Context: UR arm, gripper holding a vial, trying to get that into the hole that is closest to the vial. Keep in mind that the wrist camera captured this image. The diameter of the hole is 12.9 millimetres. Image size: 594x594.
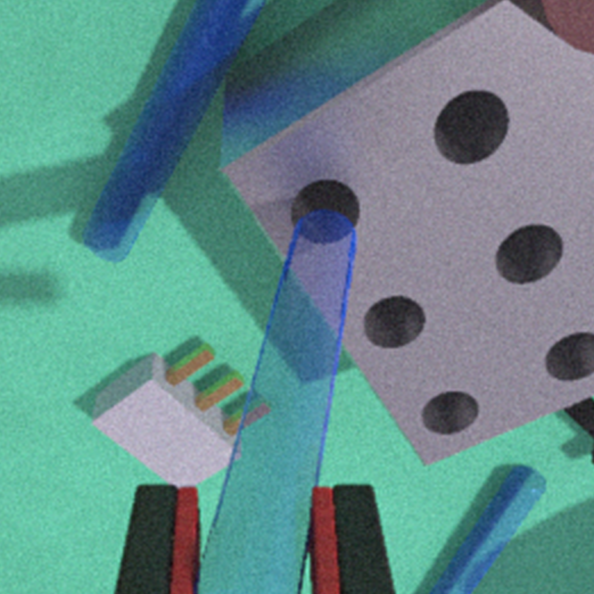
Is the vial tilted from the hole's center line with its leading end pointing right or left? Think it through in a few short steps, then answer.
Leading end at x=324, y=238
50 mm back along its center line: x=288, y=407
If it were straight, that would be at x=345, y=419
The difference has a component of 55.3 px left
At about 7.22 px/mm, that's 55.3 / 7.22 = 7.7 mm
Its back end leans asin(7.7 / 50) = 9° that way, so its leading end points right
Answer: Right

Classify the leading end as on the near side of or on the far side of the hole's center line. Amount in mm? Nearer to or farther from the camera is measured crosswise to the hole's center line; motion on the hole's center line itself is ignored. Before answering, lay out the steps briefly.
Leading end at x=324, y=238, hole at x=325, y=212
Gap along the axis ≈ 7.4 mm
Pushed straight in, it lands at x=322, y=218
Its miss has a component of 5.3 px to the far side
Scale that way ≈ 5.0 px/mm
Offset = 5.3 / 5.0 = 1.1 mm
Answer: Far side, 1.1 mm

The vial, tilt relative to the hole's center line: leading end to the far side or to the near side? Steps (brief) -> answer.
Leading end at x=324, y=238
50 mm back along its center line: x=288, y=407
If it were straight, that would be at x=345, y=419
The difference has a component of 16.1 px to the near side
At about 5.51 px/mm, that's 16.1 / 5.51 = 2.9 mm
Its back end leans asin(2.9 / 50) = 3° that way, so its leading end points to the far side
Answer: Far side

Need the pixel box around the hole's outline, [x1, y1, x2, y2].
[290, 179, 359, 244]

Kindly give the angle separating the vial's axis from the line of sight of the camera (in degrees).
27 degrees

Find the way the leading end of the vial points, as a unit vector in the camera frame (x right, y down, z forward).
[0.16, -0.69, 0.71]
